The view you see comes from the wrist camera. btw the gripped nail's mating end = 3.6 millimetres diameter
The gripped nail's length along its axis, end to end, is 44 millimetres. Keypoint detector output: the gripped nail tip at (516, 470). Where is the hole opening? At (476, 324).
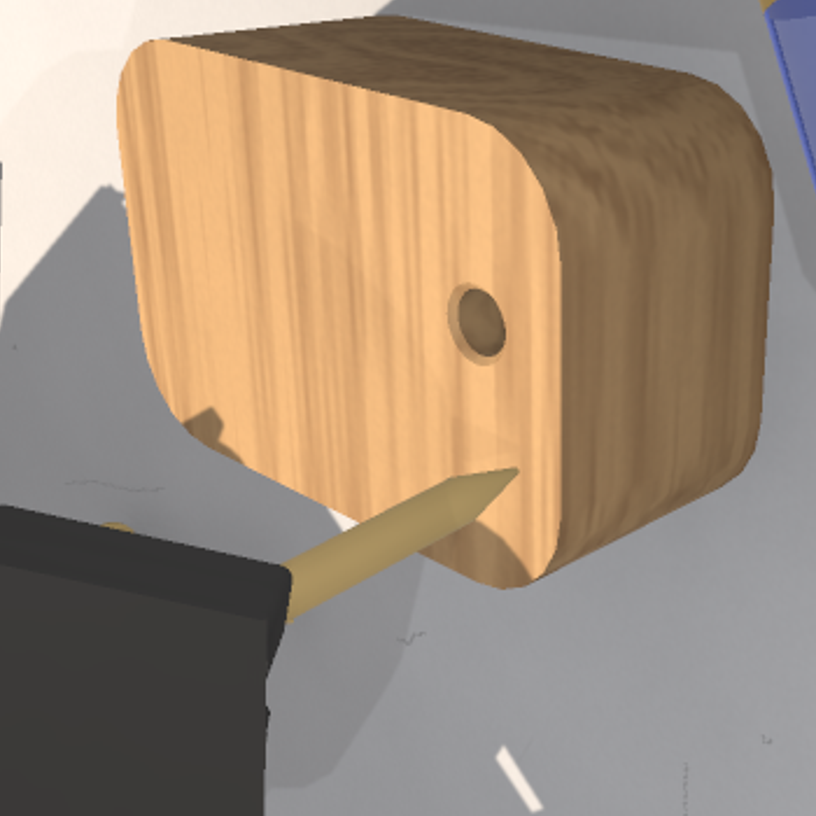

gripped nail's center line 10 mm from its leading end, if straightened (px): (413, 514)
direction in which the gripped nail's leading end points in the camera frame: [0.66, -0.38, 0.65]
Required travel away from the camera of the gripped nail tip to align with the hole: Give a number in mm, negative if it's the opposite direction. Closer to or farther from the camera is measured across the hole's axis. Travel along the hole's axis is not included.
2.6
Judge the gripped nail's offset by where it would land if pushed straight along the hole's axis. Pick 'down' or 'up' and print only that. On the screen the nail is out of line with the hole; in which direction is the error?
down
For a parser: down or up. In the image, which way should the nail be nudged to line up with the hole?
up
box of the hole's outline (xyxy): [452, 290, 500, 358]
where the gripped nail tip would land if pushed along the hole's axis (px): (549, 456)
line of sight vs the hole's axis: 51°
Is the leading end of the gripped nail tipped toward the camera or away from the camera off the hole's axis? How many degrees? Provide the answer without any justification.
5° toward
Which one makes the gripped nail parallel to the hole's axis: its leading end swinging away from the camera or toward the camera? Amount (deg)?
5° away
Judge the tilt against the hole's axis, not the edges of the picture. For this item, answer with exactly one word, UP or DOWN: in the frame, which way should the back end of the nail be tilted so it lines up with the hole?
UP
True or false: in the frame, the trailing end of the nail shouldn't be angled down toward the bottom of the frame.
True
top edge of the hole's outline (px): (463, 291)
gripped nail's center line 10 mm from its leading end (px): (411, 525)
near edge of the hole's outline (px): (496, 315)
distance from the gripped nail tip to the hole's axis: 11.8 mm
